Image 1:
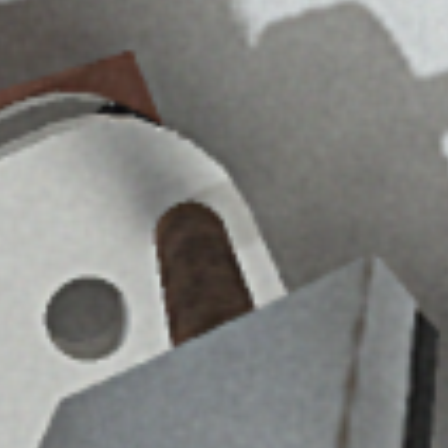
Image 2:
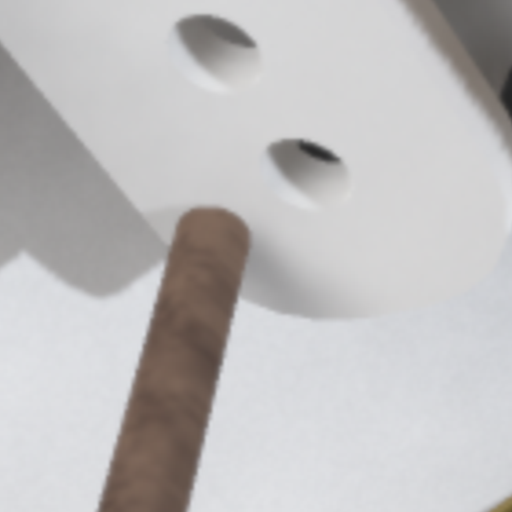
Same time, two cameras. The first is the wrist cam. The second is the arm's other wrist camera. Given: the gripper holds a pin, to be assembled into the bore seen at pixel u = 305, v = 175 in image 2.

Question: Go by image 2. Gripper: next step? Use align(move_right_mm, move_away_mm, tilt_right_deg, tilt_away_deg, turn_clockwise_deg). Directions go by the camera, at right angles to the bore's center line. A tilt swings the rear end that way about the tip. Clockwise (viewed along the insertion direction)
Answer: align(4.7, -11.0, -8, 9, 0)
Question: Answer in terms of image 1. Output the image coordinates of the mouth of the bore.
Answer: (88, 319)
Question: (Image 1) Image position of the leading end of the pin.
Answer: (190, 236)
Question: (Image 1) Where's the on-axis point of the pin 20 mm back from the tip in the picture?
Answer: (211, 314)
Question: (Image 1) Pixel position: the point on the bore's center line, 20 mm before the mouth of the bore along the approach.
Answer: (140, 397)
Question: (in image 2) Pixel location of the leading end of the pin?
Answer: (213, 234)
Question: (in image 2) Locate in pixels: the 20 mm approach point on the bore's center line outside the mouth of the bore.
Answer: (220, 356)
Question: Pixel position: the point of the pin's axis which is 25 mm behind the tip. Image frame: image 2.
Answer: (158, 449)
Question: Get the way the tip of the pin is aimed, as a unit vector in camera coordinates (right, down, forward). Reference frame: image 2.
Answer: [0.24, -0.68, 0.69]
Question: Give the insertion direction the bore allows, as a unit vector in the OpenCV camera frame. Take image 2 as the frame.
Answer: [0.40, -0.72, 0.57]
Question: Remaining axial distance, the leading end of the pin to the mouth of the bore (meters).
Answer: 0.001 m
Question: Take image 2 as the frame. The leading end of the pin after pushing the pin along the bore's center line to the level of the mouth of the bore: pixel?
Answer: (216, 228)
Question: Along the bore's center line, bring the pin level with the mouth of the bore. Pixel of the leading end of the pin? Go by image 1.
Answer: (188, 234)
